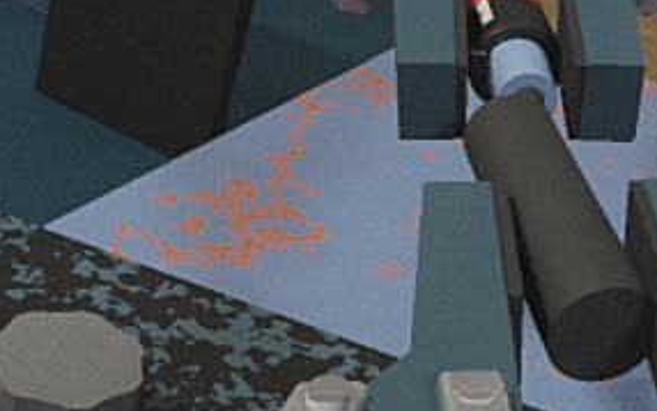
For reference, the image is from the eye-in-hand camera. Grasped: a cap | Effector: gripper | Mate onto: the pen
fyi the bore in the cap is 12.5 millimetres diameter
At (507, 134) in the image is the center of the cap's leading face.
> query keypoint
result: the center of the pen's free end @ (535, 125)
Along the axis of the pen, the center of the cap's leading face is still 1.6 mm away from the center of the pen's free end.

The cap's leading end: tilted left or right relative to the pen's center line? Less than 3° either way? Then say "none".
left
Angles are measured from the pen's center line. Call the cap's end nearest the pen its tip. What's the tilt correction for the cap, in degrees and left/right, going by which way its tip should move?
5° right
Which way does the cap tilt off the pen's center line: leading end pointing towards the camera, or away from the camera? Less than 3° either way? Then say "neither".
towards
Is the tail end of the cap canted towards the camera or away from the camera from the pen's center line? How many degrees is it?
5° away
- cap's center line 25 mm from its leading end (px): (549, 221)
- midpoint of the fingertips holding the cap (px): (564, 228)
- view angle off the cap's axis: 34°
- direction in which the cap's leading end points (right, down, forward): [-0.19, -0.48, 0.86]
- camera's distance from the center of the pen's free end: 19.0 cm
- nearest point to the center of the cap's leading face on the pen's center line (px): (537, 129)
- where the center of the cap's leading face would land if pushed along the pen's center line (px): (506, 129)
